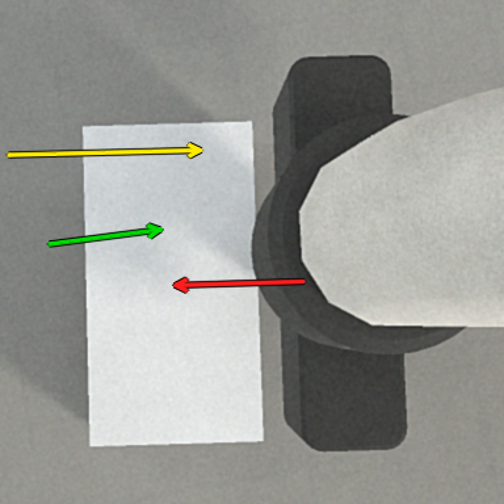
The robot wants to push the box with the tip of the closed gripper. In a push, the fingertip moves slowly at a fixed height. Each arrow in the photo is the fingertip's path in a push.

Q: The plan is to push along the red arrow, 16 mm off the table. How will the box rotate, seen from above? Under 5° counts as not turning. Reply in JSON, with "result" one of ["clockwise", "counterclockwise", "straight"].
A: {"result": "straight"}
